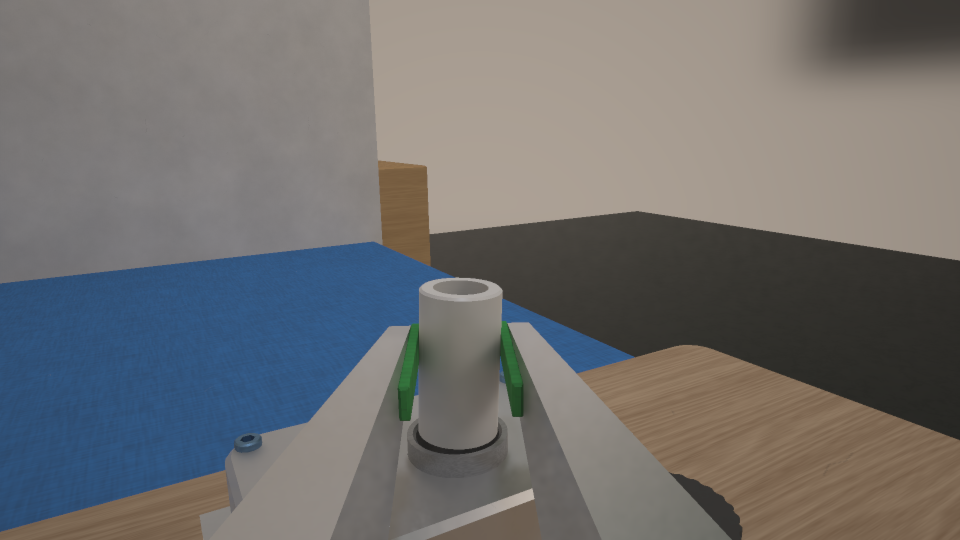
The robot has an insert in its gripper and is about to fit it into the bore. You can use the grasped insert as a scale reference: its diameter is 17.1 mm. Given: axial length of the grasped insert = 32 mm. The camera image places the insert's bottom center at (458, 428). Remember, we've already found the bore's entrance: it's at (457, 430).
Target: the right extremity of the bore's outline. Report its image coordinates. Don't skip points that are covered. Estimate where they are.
(498, 428)
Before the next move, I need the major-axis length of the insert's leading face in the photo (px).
79
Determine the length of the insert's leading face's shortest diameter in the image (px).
39
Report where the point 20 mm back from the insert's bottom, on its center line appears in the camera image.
(459, 341)
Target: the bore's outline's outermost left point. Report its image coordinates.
(415, 432)
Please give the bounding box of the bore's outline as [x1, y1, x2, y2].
[415, 411, 498, 452]
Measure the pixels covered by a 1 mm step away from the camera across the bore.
2.3
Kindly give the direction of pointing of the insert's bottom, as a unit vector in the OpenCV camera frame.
[-0.03, 0.97, 0.23]
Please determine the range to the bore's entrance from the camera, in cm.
13.4 cm
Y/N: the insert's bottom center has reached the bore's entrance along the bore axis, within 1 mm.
Yes
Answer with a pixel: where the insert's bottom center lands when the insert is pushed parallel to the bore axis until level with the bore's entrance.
(458, 430)
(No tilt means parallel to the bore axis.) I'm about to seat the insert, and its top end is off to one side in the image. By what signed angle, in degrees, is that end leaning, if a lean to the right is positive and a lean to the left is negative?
2°
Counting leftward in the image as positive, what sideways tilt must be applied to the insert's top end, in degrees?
2°
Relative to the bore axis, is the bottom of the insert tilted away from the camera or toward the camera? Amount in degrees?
0 degrees
